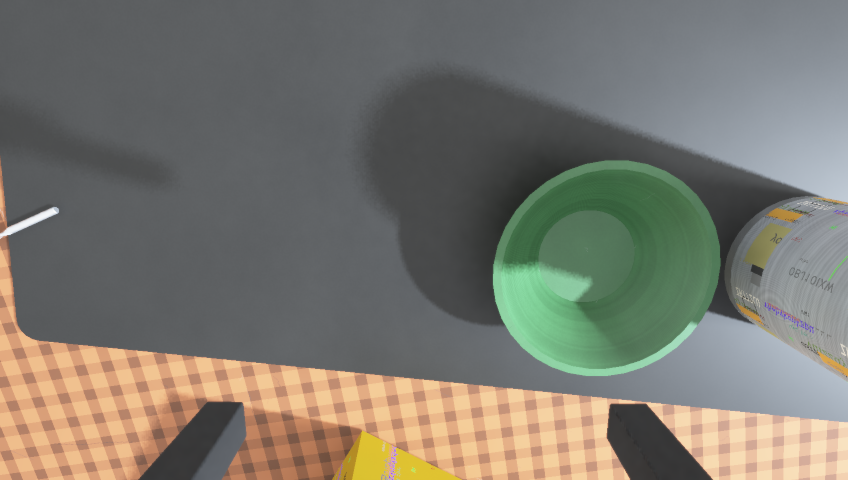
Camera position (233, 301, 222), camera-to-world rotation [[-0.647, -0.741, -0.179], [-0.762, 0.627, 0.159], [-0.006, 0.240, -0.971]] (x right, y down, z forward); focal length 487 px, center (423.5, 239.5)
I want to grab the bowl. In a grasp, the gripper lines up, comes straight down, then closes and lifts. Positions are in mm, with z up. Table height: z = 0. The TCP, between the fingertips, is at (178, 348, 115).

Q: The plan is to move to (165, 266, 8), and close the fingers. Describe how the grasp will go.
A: It slips out as the fingers close.
